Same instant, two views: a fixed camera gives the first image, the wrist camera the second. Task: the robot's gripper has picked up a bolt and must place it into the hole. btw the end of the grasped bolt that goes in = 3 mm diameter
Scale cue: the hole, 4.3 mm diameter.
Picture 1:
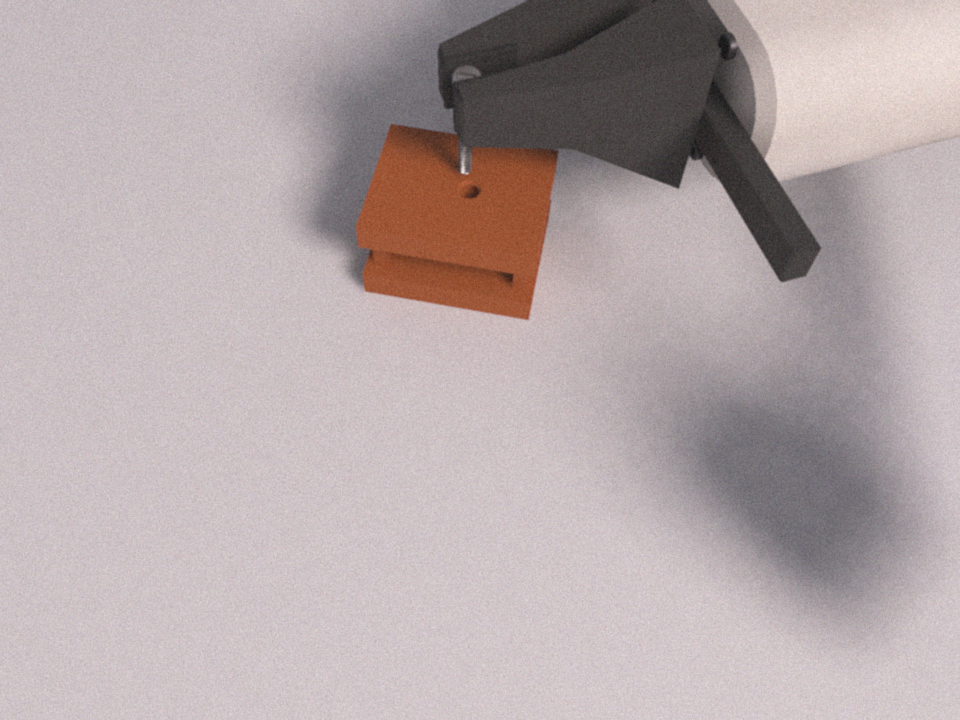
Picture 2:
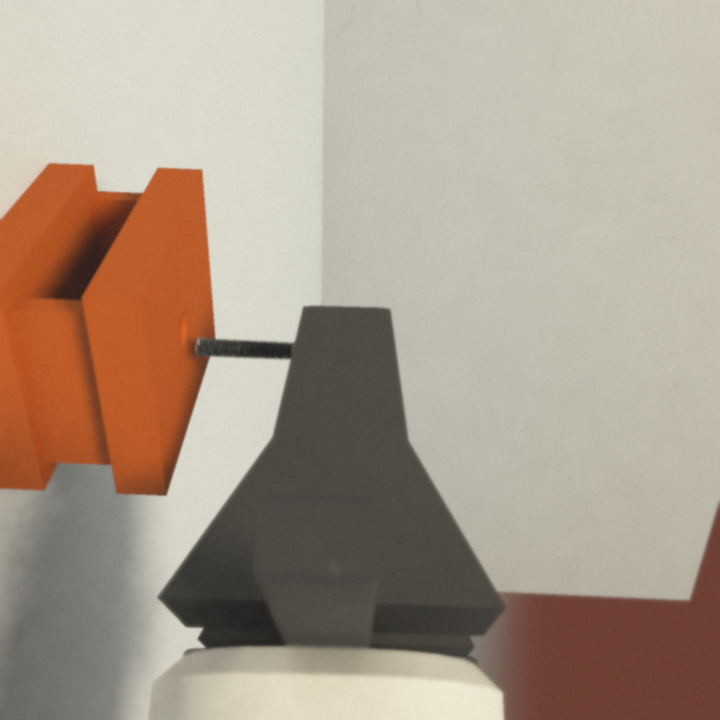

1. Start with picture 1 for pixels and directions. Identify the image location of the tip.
(464, 169)
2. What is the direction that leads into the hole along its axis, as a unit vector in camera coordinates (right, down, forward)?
[-0.02, 0.51, 0.86]
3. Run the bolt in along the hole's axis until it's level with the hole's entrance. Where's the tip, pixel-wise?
(464, 174)
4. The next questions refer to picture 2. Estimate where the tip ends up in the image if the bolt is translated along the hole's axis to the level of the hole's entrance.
(187, 346)
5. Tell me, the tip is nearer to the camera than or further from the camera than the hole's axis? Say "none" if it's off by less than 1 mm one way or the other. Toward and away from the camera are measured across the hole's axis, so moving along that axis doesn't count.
further
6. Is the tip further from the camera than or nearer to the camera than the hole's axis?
further
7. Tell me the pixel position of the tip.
(197, 347)
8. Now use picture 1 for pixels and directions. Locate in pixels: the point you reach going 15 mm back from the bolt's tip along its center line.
(465, 120)
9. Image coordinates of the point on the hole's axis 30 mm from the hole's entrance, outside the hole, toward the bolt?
(472, 85)
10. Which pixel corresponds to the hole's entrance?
(469, 189)
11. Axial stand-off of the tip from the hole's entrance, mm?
1.4 mm
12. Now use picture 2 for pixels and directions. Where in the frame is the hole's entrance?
(182, 329)
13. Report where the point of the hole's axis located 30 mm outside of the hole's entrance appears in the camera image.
(387, 338)
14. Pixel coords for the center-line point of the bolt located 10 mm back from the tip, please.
(263, 349)
